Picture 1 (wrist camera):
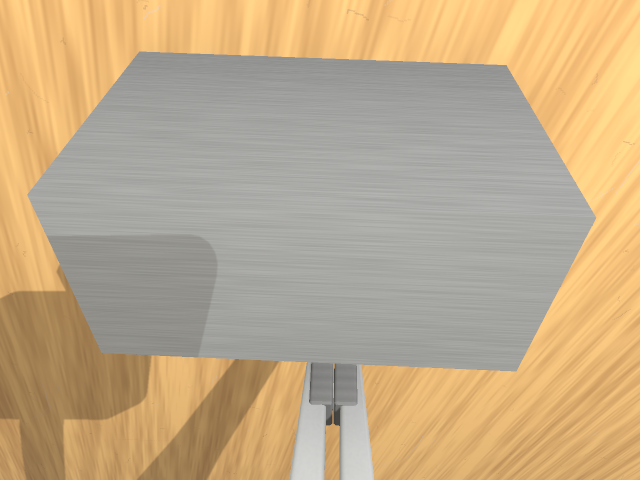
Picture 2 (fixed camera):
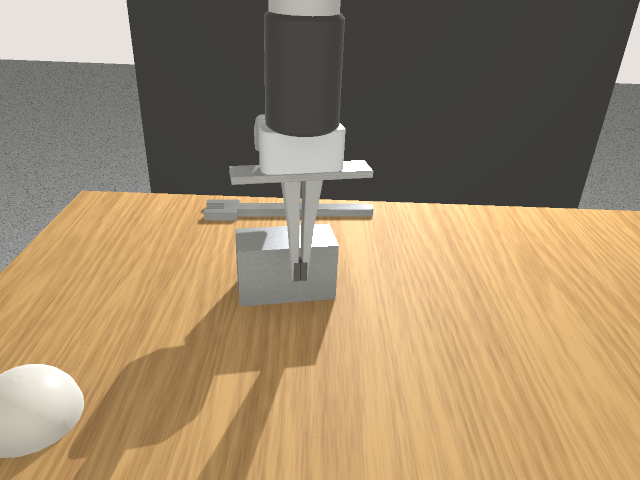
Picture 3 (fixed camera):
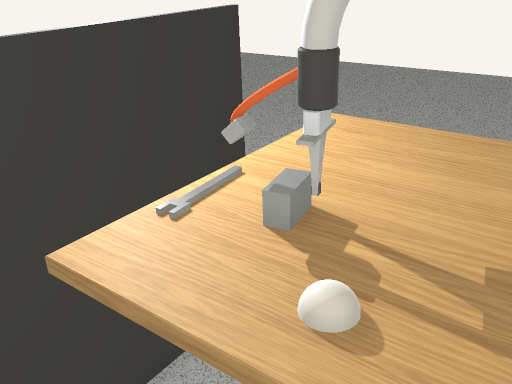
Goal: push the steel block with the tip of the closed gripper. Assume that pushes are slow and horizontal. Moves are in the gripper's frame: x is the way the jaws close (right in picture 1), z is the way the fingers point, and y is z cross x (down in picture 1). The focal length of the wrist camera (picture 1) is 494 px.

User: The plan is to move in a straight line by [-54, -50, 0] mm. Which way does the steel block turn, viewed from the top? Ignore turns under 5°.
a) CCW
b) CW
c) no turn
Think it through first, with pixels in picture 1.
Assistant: The push goes from [334, 352] to [73, 204].
In picture 1, it goes mostly left.
The center of mass is at [315, 200]. Projected to the push's height, it's at [313, 234].
The push's line passes below the center of mass.
Pushing left, below the center of mass, turns it clockwise.
Answer: b

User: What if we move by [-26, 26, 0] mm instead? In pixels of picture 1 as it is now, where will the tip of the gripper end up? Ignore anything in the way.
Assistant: [248, 399]

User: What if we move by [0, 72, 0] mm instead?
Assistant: [332, 466]

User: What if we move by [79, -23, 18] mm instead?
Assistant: [638, 247]
